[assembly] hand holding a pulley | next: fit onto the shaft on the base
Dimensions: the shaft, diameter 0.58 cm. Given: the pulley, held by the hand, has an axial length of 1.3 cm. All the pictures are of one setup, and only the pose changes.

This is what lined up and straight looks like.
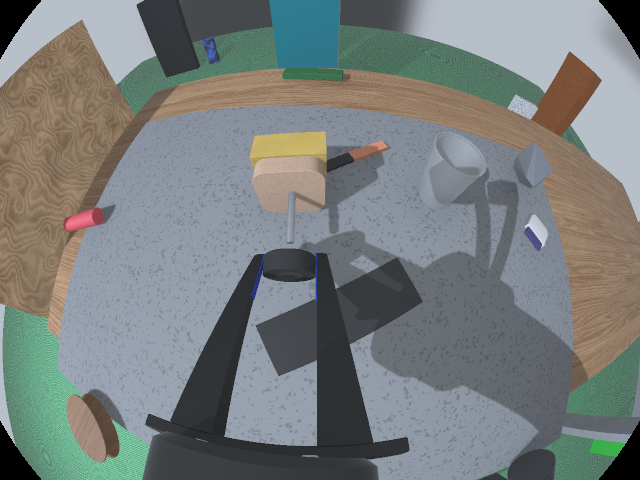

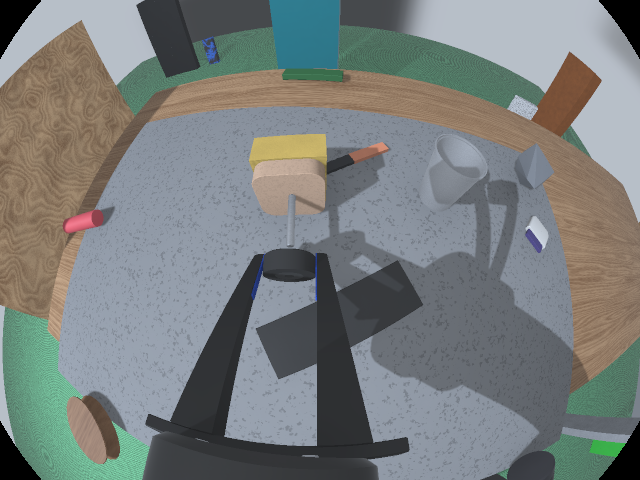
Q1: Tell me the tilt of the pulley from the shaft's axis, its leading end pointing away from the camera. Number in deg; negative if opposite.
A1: 0.0

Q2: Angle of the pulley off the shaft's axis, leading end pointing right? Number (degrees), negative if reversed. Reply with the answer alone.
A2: 0.0

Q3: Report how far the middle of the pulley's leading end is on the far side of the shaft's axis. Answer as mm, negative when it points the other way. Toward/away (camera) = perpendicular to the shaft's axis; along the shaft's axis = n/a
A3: 0.0

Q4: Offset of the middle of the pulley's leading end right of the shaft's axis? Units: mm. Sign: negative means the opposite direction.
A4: 0.0

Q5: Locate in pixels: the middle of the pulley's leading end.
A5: [289, 257]

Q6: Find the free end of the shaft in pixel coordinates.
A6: [290, 246]

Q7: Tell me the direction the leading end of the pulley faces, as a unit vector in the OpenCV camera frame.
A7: [-0.02, -0.92, 0.39]

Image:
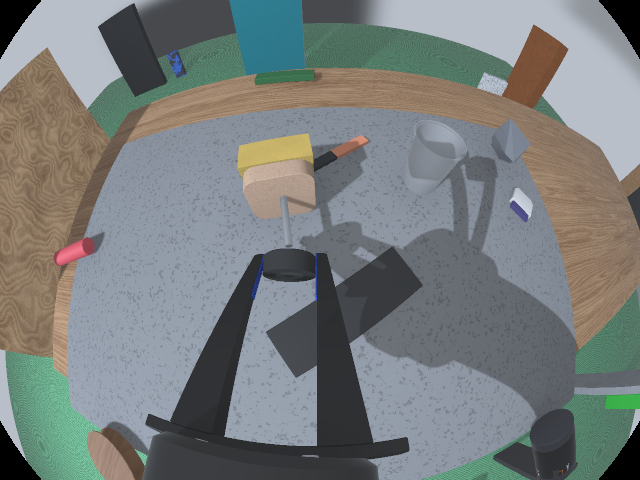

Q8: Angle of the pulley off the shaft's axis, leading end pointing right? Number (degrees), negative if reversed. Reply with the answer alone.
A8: 8.4

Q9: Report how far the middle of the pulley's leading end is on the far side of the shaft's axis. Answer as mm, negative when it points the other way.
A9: -3.4

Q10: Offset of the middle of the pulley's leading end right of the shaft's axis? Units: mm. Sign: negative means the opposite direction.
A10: -0.4

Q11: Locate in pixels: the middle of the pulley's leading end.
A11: [289, 257]

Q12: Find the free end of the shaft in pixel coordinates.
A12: [288, 246]

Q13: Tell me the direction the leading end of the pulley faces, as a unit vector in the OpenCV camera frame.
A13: [-0.02, -0.92, 0.39]

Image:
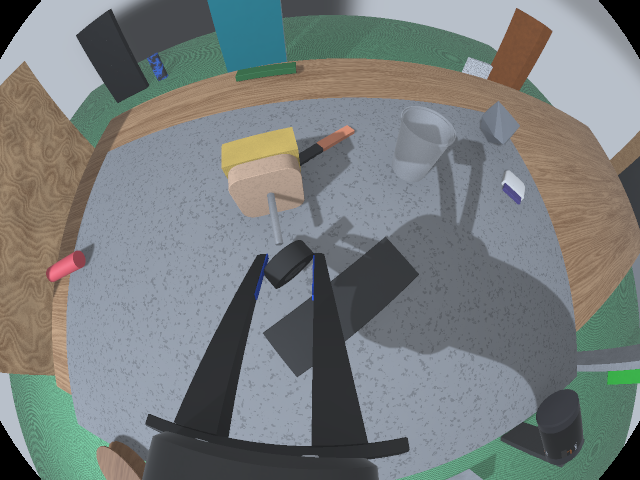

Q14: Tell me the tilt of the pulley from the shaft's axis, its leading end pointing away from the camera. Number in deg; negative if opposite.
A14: -2.4

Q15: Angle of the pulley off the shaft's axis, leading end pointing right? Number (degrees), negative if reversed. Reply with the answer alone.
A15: -29.3

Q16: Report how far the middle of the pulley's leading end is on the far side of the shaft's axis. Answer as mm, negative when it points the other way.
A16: 1.9

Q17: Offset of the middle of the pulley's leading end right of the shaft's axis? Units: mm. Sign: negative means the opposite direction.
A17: 0.5

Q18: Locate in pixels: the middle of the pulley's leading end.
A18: [282, 257]

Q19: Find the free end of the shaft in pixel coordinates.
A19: [279, 244]

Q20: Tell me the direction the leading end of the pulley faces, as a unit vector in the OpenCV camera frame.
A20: [-0.68, -0.71, 0.18]

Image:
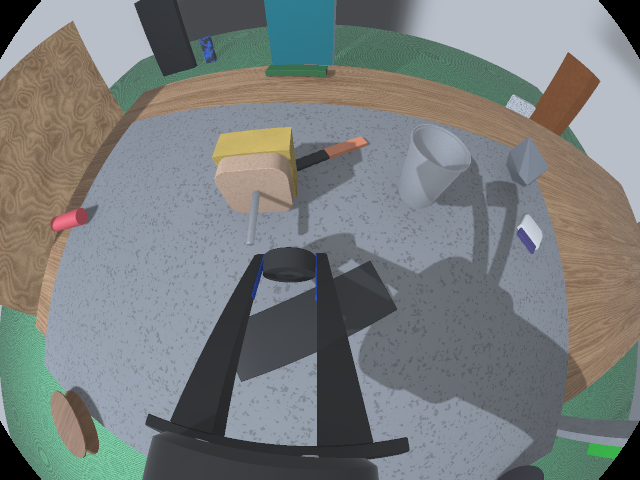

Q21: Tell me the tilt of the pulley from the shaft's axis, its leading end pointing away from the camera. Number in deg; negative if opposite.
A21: 2.1

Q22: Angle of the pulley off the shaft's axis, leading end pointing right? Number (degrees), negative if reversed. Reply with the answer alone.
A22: -0.6

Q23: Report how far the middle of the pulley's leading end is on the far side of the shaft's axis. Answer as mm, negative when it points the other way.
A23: 4.0

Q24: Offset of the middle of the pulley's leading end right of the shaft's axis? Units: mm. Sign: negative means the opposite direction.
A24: 27.2

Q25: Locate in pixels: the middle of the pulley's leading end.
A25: [289, 257]

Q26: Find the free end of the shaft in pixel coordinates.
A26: [250, 244]

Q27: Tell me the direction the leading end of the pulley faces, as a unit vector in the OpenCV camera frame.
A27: [-0.04, -0.90, 0.42]

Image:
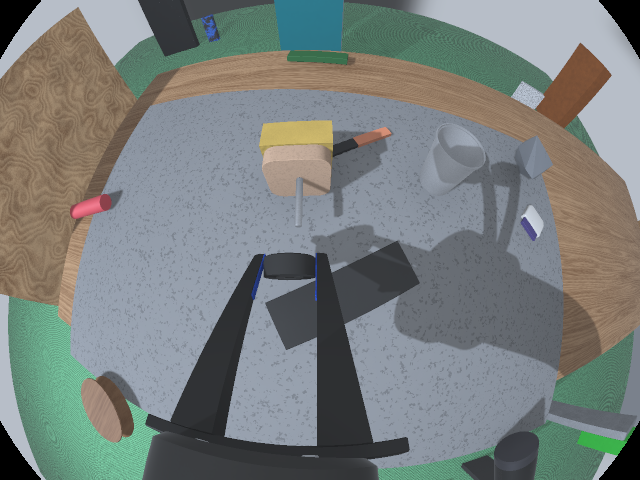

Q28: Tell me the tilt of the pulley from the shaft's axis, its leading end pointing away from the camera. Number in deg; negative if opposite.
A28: -1.4

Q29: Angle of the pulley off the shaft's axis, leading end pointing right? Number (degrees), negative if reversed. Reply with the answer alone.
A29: -1.4

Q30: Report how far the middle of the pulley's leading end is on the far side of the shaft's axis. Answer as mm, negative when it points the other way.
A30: -8.0

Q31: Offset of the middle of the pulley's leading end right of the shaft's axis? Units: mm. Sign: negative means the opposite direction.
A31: -5.5

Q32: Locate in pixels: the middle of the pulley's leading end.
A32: [289, 258]

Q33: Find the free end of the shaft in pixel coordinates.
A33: [298, 226]

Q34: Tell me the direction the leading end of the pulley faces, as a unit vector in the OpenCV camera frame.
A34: [-0.03, -0.96, 0.27]

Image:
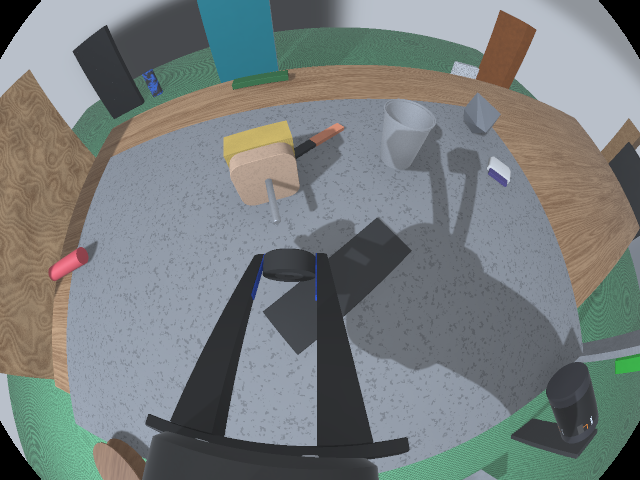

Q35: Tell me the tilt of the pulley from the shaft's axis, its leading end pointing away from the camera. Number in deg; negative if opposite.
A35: -2.0

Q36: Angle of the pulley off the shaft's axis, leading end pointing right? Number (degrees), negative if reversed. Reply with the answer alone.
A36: 14.9

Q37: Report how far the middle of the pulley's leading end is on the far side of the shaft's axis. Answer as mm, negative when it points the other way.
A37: -1.5

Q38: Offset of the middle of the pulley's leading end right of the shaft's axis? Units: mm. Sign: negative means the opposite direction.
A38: 2.7

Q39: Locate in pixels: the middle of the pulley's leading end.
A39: [289, 257]

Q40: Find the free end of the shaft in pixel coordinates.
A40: [277, 222]

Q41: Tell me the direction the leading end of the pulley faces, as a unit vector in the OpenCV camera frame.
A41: [-0.02, -0.92, 0.39]

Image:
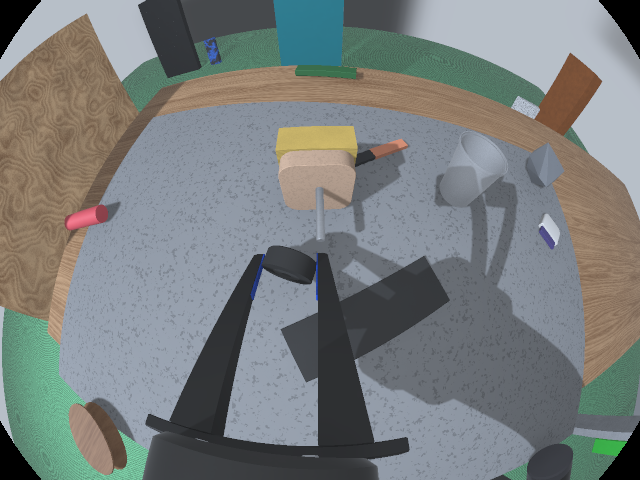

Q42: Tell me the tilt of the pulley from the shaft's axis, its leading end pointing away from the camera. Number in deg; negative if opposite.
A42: -1.2

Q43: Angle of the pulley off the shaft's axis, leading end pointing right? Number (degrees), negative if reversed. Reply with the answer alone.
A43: 18.2

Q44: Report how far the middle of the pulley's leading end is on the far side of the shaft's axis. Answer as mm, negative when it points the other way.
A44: 9.5

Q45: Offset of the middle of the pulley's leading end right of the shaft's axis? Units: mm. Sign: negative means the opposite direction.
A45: -18.5

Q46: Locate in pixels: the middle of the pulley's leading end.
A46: [292, 256]

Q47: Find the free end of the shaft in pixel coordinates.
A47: [320, 240]

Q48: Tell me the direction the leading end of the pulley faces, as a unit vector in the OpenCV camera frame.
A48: [0.29, -0.88, 0.38]
